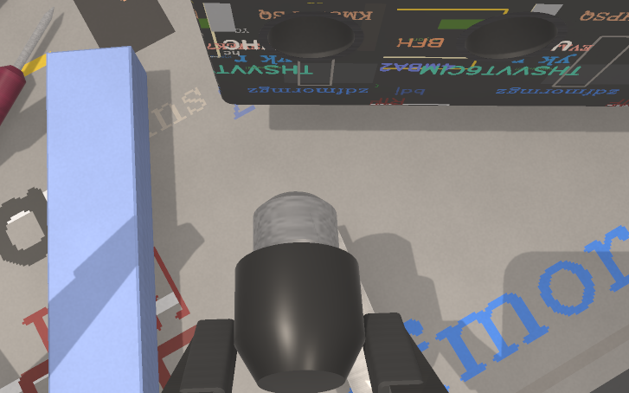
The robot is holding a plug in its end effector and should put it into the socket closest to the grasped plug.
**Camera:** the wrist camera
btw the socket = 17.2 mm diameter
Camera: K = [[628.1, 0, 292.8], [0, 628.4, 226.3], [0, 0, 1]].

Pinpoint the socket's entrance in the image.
(311, 38)
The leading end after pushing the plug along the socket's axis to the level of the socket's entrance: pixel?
(296, 53)
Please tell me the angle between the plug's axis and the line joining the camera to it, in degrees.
59°
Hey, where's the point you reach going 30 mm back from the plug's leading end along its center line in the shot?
(300, 354)
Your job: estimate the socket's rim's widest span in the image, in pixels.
87 px
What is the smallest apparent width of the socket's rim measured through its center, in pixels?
42 px
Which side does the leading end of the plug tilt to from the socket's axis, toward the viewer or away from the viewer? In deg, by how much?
Away, 19°
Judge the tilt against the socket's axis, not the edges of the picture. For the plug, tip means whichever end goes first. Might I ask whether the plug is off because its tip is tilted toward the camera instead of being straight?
No
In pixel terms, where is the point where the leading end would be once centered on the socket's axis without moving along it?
(310, 199)
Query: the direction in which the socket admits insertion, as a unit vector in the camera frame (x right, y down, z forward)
[0.01, -0.98, 0.18]
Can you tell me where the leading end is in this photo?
(294, 207)
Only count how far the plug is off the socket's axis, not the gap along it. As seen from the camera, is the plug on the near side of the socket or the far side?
far
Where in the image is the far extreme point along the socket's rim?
(310, 58)
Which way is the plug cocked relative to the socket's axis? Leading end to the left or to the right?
Left
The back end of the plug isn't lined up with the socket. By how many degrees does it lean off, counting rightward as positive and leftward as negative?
+3°
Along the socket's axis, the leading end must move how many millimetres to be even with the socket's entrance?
32.5 mm
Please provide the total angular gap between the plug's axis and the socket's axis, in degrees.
19°
